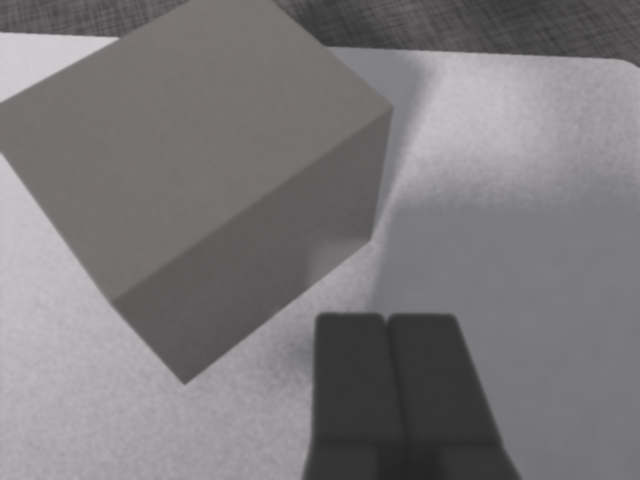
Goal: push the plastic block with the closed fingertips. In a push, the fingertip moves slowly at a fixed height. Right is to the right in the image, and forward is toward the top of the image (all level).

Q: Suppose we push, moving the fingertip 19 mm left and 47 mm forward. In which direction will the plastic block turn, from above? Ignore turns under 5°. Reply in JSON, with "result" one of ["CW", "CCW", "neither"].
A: {"result": "CCW"}
